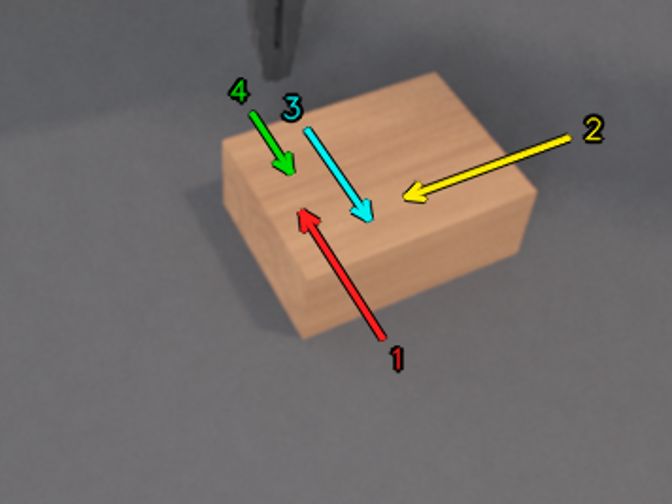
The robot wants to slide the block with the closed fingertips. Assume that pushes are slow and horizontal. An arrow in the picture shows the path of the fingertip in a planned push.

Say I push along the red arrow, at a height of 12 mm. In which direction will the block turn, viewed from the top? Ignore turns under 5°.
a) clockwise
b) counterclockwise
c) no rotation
a
